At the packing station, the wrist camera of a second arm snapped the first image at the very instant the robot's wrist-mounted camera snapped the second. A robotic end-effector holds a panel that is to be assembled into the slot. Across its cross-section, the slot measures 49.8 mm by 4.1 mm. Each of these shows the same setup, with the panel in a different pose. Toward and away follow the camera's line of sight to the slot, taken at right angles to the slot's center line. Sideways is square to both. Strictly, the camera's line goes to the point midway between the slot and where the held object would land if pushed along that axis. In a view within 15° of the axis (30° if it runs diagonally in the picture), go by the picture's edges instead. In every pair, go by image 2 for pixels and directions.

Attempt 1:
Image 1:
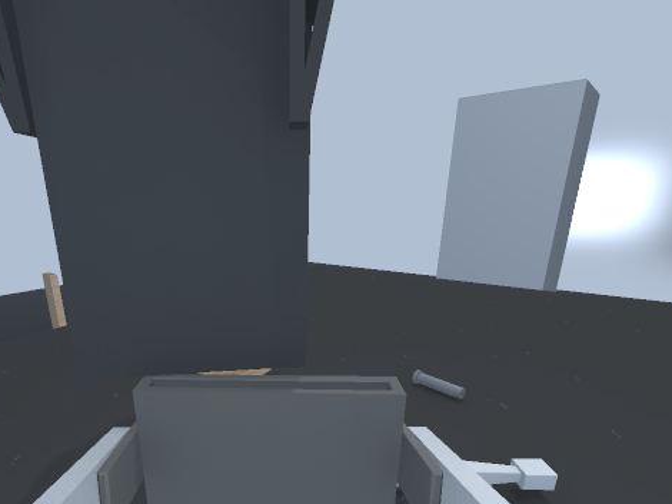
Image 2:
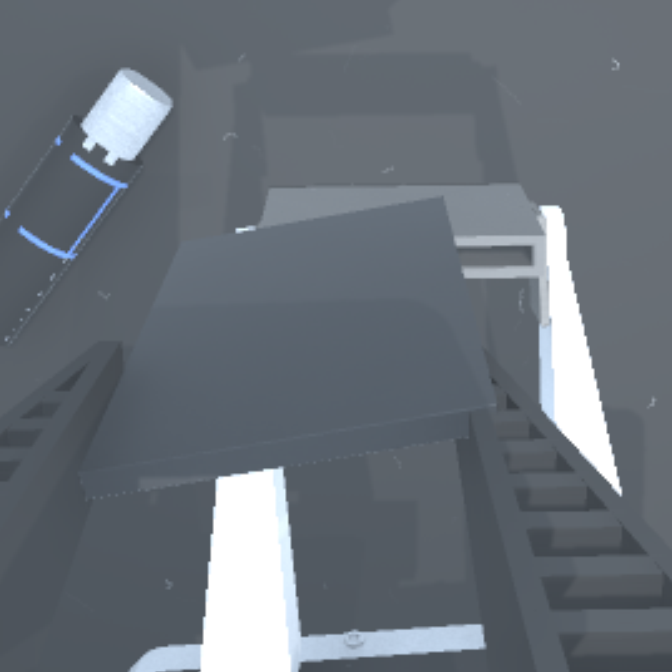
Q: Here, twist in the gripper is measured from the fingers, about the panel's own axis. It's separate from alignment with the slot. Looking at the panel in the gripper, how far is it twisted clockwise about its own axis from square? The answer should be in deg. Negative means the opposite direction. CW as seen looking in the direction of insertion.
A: -9.7

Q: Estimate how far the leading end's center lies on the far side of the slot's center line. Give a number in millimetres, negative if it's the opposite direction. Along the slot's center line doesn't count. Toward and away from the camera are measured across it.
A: -6.4

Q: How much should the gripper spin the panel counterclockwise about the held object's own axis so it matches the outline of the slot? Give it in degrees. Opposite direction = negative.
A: -9.7

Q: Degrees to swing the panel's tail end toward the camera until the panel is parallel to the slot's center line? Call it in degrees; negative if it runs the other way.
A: 0.0

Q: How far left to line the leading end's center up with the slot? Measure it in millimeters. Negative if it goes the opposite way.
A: -16.4

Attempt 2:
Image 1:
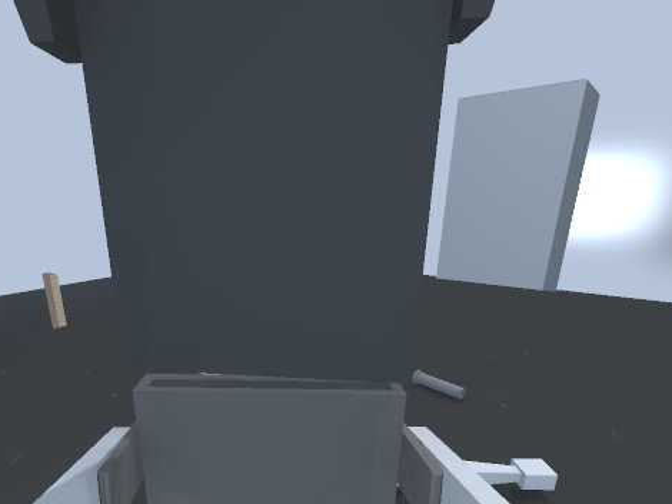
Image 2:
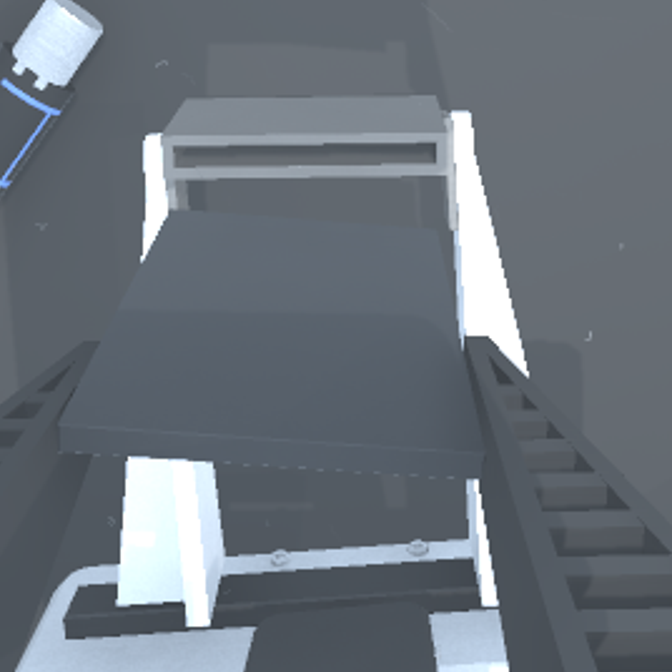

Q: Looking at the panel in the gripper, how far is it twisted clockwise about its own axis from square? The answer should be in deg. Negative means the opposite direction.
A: +5.6

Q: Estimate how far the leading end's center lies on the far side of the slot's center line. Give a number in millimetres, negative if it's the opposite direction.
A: +11.6

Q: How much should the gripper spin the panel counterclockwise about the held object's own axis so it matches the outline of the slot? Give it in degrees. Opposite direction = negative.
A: +5.6

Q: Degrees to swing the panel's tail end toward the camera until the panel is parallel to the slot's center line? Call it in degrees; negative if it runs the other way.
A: 0.0

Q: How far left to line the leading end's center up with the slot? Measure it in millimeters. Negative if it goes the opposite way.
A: +1.7

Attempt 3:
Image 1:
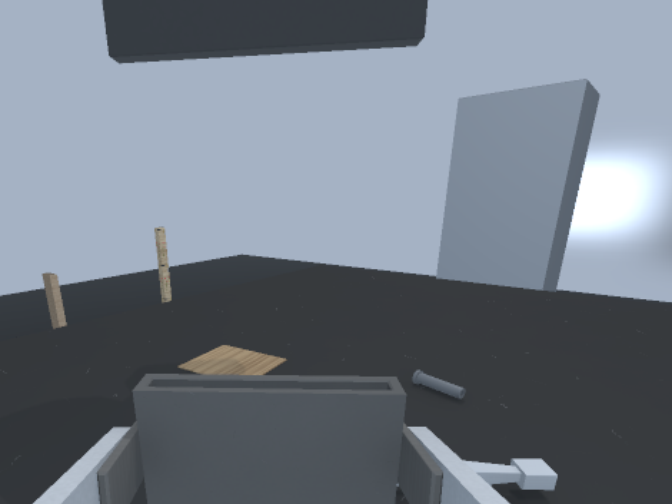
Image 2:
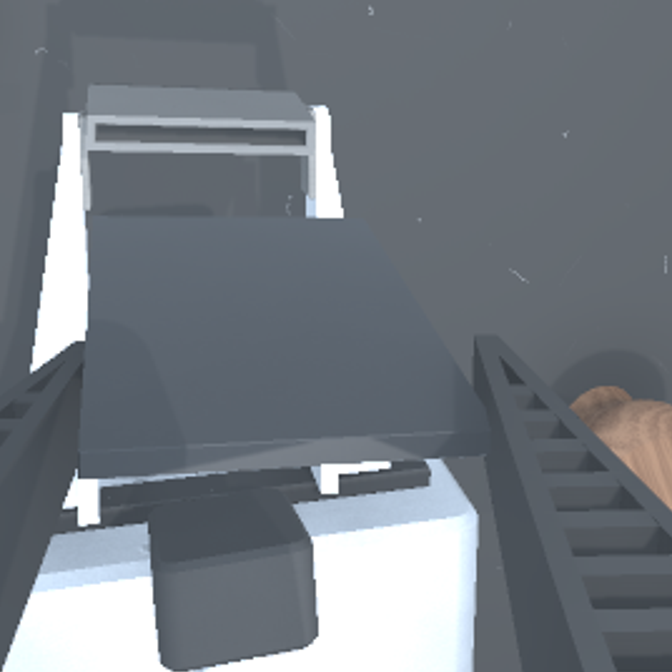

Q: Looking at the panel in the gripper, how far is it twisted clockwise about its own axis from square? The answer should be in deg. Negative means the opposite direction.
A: +6.3

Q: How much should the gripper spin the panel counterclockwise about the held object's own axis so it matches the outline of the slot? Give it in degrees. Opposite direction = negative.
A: 0.0

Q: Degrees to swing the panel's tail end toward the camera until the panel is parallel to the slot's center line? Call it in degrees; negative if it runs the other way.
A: -0.2

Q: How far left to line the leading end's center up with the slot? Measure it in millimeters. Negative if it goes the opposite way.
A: +0.1

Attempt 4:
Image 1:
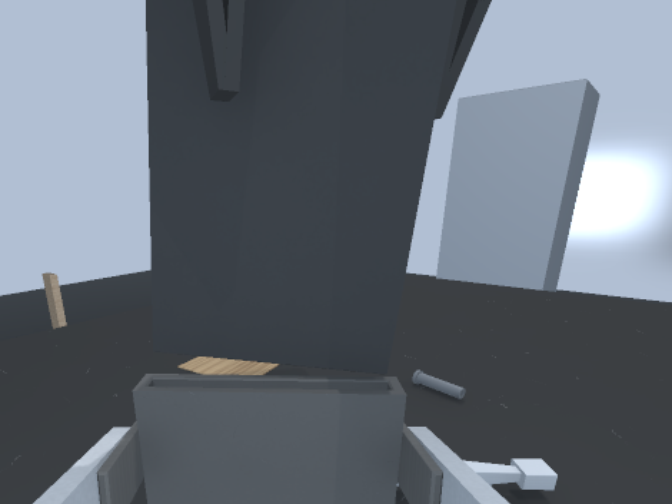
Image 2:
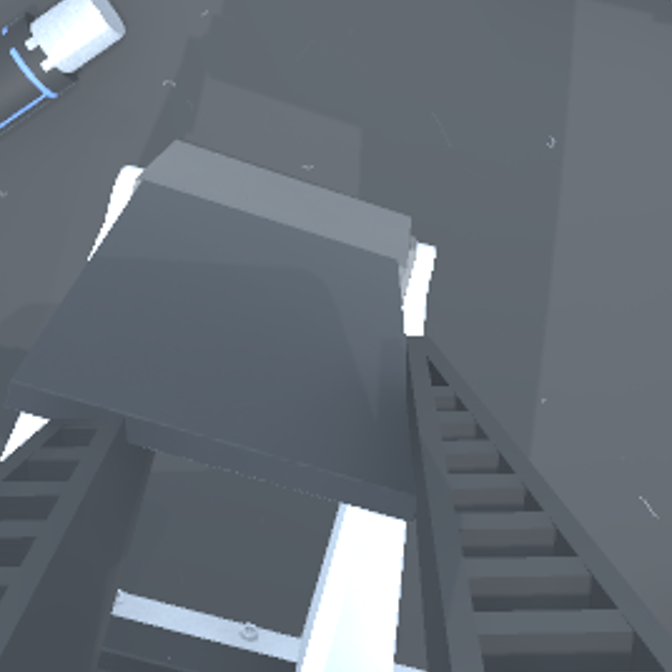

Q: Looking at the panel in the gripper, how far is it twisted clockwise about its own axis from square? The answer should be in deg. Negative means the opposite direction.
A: +19.7

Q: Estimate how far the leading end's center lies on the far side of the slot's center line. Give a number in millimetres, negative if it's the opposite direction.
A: -4.5

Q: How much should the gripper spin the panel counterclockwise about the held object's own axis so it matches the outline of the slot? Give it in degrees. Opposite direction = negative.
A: +1.2

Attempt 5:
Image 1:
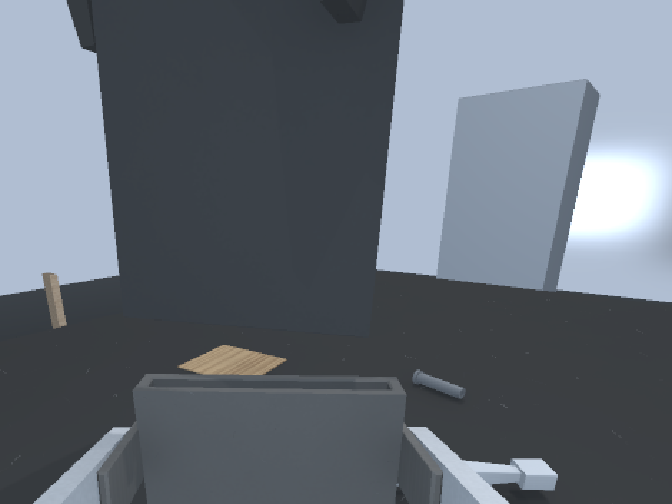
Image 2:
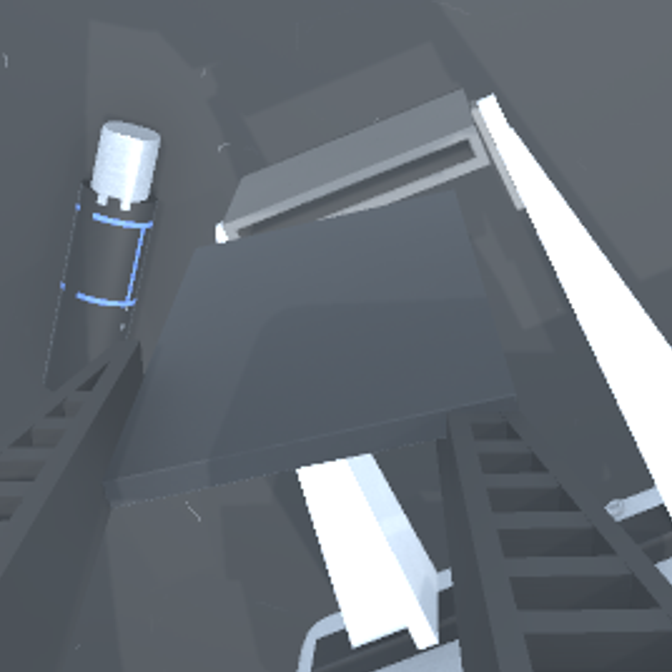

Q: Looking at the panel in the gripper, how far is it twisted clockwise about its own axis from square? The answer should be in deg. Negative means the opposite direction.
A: -12.8

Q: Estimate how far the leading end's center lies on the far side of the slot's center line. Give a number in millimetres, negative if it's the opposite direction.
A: +2.5

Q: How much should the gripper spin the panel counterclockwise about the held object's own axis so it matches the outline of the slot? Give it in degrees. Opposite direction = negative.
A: +9.6

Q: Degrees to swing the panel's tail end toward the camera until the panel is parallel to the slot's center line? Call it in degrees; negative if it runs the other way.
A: -0.8

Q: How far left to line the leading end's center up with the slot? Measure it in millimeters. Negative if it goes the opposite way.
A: -4.5
